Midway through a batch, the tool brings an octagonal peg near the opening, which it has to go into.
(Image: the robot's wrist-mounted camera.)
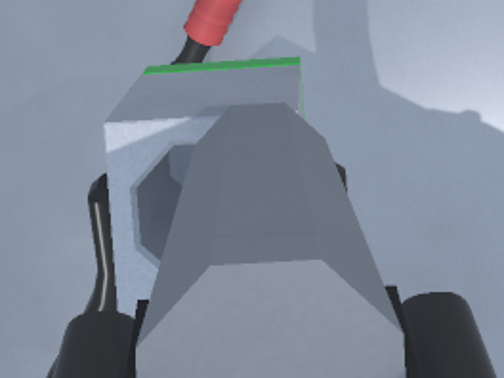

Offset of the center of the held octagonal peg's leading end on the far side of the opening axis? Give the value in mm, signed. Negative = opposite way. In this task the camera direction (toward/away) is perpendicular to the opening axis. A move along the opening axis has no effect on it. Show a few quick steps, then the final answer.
Tip at [261, 169], opening at [207, 213]
Gap along the axis ≈ 5.0 mm
Pushed straight in, it lands at [262, 161]
Its miss has a component of 62.9 px closer to the camera
Scale that way ≈ 5.65 px/mm
Offset = 62.9 / 5.65 = 11.1 mm
=> -11.1
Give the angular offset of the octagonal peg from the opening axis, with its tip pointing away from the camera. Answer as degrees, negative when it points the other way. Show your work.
If it were straight, the octagonal peg would be seen about 15° from end-on
It's seen about 11° from end-on
Its rear end leans 15 - 11 = 4° closer to the camera, so its tip points farther from the camera
=> 4
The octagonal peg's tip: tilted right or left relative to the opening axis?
left
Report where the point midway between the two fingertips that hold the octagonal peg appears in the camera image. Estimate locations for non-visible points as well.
[269, 336]
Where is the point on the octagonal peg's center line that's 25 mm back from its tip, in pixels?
[262, 200]
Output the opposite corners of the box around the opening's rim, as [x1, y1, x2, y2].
[136, 143, 278, 282]
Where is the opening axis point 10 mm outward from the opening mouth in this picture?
[201, 231]
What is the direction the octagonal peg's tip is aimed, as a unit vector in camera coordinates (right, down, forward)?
[-0.03, 0.02, 1.00]
